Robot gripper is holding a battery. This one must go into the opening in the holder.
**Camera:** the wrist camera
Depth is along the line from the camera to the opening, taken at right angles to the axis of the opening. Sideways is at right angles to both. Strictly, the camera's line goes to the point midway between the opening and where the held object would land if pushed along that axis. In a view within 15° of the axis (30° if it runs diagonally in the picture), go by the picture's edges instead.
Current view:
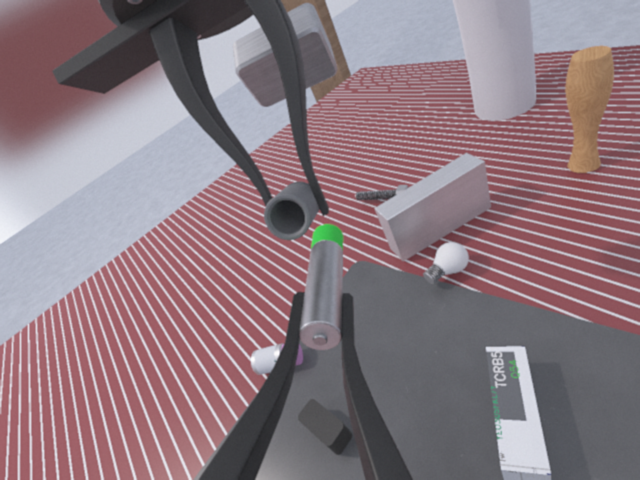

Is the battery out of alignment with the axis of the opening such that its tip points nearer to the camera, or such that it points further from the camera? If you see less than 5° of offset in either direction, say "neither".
nearer
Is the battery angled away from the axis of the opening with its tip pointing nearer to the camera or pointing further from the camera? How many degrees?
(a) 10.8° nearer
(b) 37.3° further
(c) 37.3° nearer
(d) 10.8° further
a
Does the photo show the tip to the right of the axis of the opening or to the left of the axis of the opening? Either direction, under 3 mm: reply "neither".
right
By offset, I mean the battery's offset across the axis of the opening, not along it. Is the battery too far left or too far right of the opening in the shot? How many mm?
Right, 15.6 mm
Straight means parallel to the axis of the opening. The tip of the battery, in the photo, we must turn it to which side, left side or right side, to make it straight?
right
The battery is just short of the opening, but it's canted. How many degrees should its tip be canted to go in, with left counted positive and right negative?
-11.3°
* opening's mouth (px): [286, 218]
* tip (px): [328, 236]
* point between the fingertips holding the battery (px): [323, 296]
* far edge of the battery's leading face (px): [320, 246]
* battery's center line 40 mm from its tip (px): [321, 324]
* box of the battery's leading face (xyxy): [313, 223, 342, 248]
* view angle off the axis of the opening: 21.0°
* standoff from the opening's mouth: 3.6 mm
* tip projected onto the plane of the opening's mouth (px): [329, 233]
